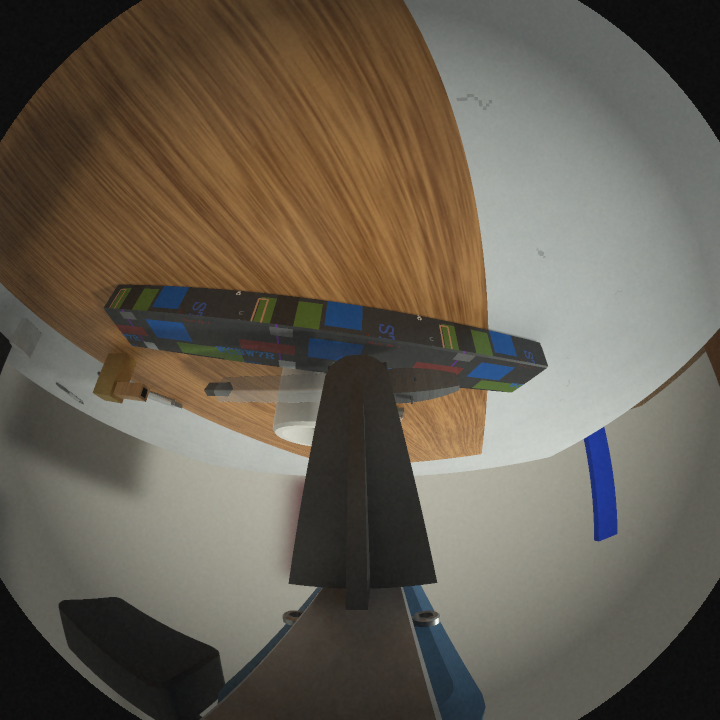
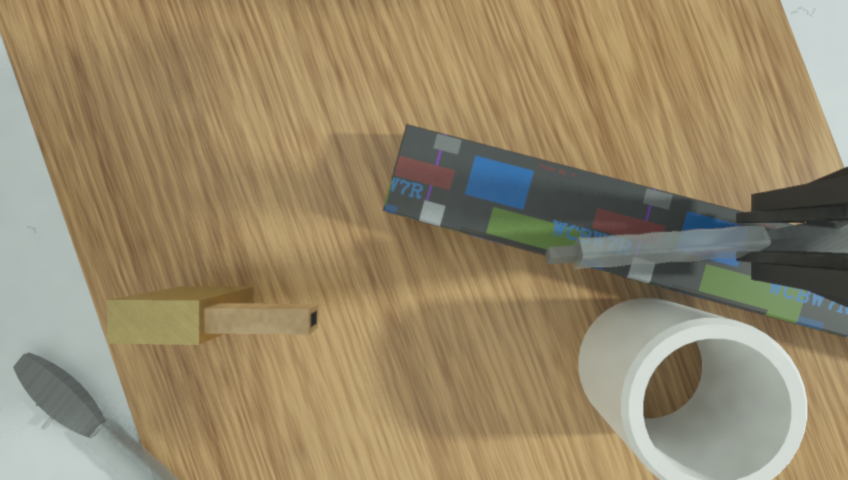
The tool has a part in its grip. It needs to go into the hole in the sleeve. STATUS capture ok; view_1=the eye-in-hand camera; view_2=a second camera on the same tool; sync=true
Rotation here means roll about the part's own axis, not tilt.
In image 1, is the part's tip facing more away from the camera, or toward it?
away
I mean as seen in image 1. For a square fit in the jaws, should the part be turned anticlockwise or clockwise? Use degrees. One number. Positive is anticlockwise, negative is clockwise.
25
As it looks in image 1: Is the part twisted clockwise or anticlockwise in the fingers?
clockwise
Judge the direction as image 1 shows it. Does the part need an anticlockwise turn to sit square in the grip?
yes
